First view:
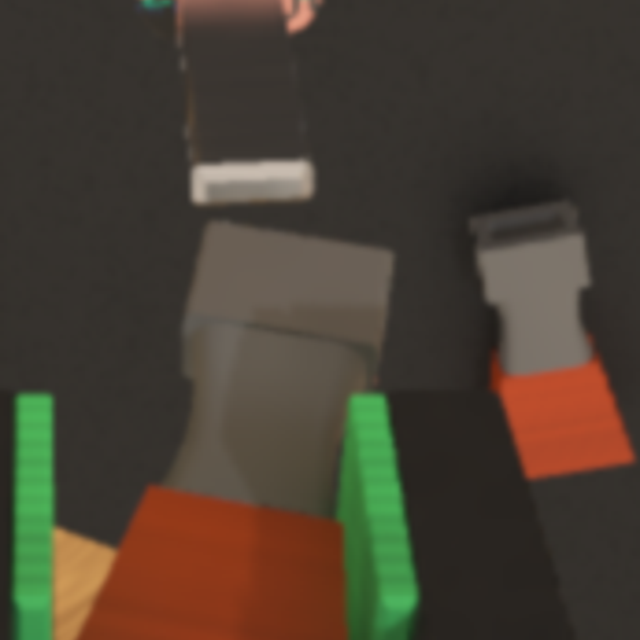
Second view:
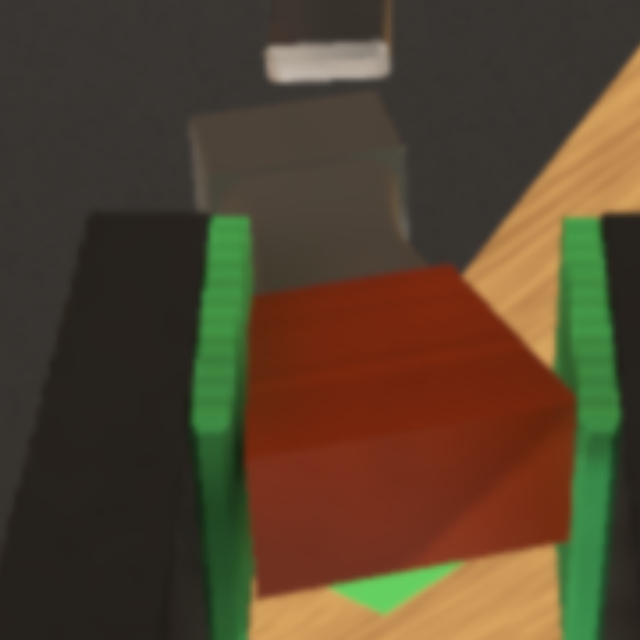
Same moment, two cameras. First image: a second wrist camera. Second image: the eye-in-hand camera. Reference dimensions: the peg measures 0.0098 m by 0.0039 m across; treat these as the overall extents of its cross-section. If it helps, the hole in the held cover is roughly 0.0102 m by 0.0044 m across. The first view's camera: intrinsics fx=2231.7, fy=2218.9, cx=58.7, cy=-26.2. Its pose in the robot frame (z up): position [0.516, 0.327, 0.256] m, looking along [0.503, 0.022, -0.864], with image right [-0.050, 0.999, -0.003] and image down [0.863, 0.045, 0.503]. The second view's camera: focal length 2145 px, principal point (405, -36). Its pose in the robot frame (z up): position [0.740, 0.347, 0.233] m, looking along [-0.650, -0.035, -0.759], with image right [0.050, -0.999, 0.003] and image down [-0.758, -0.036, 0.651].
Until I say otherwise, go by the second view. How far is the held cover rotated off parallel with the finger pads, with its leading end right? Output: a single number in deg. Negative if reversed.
-13
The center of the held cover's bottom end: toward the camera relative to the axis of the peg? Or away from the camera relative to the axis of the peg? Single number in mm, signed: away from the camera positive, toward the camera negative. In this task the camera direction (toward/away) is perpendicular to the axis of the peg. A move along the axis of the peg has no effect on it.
-0.4
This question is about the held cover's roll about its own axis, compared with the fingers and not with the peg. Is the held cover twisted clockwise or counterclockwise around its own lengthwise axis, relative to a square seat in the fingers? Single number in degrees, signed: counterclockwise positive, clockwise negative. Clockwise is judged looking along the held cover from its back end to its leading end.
2
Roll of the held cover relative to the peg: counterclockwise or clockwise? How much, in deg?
Clockwise, 3°
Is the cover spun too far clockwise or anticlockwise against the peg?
clockwise
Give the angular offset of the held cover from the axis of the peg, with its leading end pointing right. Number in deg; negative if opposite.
-12
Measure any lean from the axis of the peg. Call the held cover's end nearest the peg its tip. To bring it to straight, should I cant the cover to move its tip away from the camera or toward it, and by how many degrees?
Tip toward the camera, 16°
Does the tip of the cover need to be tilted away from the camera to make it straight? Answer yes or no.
no
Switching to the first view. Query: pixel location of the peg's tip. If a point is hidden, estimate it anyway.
(252, 189)
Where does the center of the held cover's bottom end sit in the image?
(297, 266)
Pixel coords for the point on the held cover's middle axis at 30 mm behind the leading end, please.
(228, 608)
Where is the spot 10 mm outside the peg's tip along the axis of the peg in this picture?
(262, 265)
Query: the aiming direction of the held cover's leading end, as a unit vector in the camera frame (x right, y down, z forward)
[0.23, -0.70, 0.68]
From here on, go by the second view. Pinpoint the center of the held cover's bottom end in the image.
(287, 150)
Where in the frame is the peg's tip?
(327, 70)
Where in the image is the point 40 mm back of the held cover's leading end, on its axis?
(409, 476)
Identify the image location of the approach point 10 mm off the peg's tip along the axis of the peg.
(324, 160)
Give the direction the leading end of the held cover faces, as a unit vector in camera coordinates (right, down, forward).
[-0.23, -0.41, 0.88]
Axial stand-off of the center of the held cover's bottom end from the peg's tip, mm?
9.5 mm
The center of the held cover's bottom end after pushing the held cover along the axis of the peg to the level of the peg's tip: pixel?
(291, 65)
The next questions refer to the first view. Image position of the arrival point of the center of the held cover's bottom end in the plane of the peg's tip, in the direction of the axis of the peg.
(287, 195)
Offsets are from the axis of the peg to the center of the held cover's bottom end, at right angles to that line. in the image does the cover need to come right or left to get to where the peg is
left
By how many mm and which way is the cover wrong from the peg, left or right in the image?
2.7 mm right
